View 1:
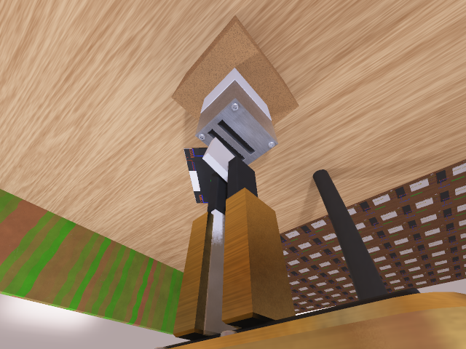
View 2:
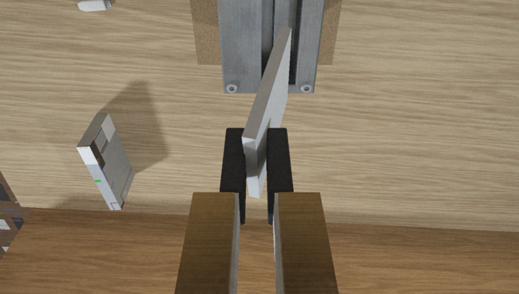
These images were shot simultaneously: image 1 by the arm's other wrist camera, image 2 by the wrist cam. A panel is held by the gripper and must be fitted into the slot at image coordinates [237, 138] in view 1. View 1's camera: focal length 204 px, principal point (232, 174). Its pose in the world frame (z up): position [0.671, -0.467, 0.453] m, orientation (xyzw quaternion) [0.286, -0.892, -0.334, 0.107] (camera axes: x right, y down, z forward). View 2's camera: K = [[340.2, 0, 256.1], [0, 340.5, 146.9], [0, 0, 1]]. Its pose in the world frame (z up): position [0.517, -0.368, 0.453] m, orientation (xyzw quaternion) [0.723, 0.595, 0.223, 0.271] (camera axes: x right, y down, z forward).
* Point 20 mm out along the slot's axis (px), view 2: (268, 62)
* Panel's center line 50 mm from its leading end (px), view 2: (260, 144)
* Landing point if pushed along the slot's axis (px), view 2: (281, 46)
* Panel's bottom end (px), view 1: (231, 157)
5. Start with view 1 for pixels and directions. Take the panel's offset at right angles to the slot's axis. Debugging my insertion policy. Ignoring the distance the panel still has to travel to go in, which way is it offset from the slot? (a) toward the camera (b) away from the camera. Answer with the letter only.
b
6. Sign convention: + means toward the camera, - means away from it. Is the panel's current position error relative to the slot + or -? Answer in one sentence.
The error is -.
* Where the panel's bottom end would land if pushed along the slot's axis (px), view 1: (231, 143)
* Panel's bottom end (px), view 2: (284, 67)
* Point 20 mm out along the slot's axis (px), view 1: (237, 149)
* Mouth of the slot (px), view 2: (267, 46)
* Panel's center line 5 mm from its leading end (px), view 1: (231, 158)
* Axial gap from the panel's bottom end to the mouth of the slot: 25.4 mm
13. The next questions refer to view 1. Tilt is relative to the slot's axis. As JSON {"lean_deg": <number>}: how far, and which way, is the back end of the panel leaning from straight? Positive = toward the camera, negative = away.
{"lean_deg": 21}
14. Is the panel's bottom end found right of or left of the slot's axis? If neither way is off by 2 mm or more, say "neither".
Left
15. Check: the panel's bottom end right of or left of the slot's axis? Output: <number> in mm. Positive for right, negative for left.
-5.9
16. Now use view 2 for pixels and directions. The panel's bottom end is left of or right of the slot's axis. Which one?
Right
